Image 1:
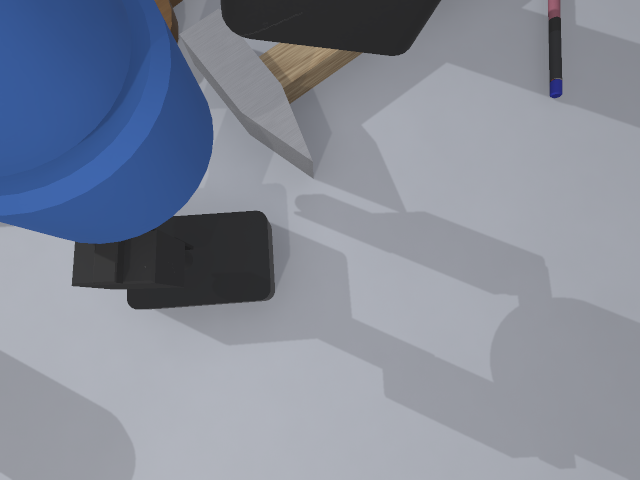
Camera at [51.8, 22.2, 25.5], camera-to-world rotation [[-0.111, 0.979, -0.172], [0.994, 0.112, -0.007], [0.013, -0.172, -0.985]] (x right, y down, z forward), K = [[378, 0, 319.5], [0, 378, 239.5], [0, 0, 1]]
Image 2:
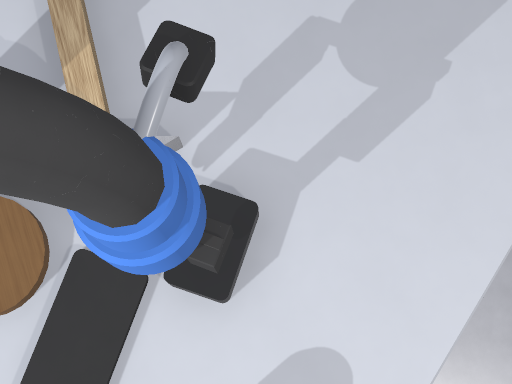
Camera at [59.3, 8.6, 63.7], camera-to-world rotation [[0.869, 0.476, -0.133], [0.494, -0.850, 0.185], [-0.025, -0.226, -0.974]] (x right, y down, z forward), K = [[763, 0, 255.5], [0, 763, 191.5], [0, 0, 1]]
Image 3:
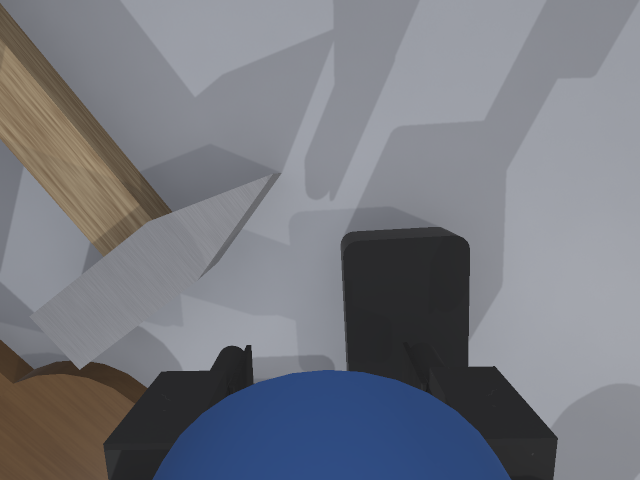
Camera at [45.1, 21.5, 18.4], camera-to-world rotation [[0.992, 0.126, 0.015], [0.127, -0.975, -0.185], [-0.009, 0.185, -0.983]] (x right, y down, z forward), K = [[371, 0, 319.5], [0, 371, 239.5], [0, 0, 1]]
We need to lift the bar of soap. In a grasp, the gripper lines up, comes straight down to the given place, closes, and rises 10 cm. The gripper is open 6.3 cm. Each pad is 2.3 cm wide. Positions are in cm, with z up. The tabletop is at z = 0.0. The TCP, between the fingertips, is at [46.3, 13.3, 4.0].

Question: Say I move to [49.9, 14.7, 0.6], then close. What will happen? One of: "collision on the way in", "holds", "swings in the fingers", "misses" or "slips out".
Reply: holds

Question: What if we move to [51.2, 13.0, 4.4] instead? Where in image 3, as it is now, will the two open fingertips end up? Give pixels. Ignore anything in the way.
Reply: [368, 396] and [520, 394]

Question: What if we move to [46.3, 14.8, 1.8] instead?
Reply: [264, 316] and [397, 314]

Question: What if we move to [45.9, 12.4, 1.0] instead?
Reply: [254, 353] and [378, 351]

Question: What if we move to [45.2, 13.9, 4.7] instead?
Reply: [223, 362] and [379, 359]
